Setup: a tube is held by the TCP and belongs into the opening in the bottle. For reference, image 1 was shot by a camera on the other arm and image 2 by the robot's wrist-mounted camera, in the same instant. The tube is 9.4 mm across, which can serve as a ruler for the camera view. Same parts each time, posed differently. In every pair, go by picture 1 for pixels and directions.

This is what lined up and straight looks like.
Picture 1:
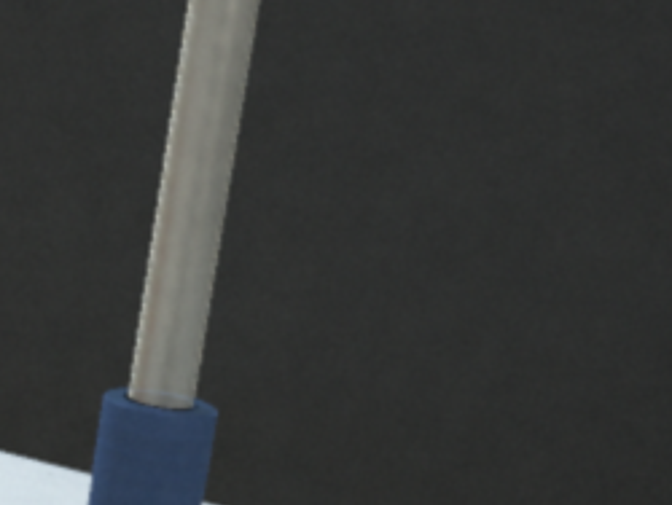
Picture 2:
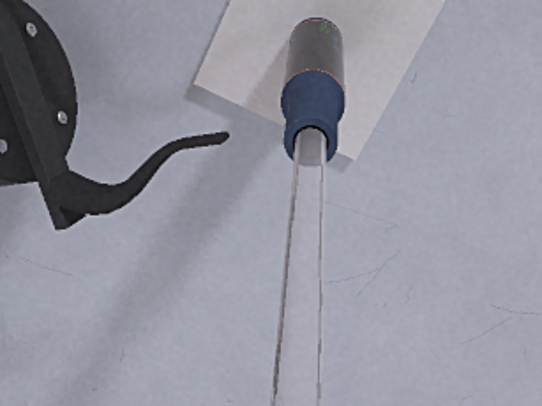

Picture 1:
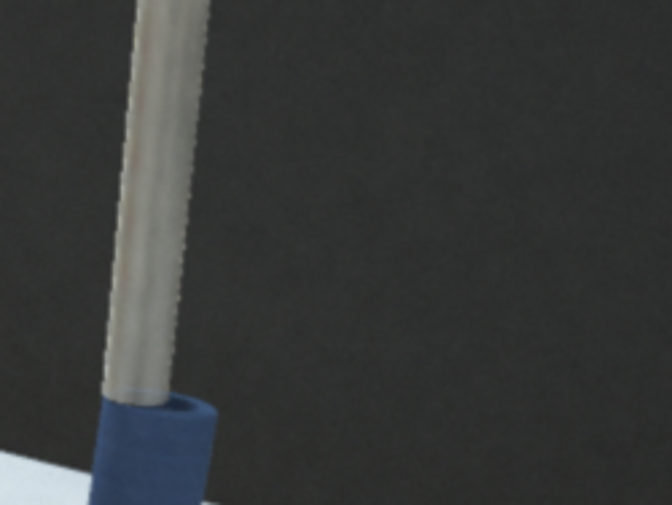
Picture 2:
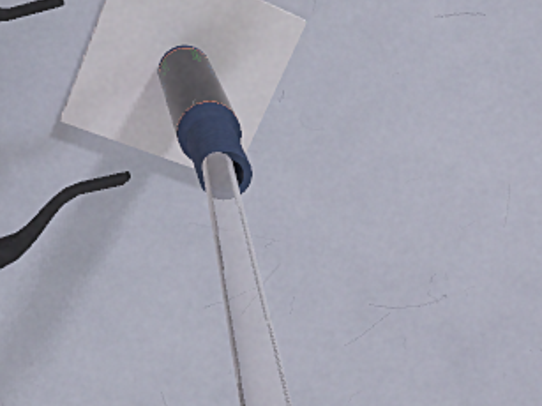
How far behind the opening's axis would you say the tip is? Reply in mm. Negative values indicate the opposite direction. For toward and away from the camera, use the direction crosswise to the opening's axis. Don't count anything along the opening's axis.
-2.2

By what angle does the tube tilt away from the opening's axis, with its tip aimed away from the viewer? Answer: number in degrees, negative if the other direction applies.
4
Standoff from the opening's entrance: 0.6 mm

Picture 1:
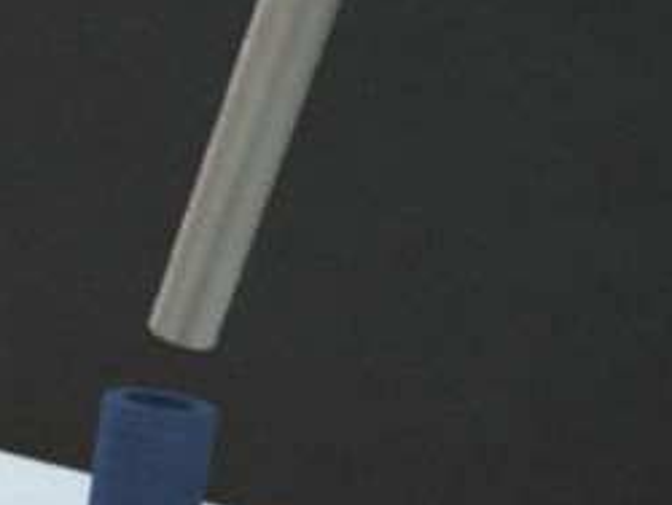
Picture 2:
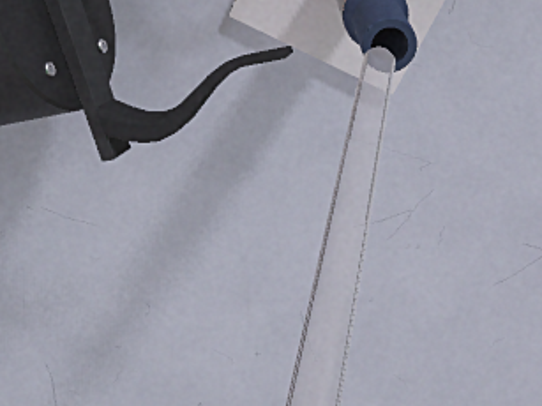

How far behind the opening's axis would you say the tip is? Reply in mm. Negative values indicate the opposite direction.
-4.5

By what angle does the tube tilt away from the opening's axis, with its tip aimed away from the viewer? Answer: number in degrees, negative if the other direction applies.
12
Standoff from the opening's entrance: 11.0 mm
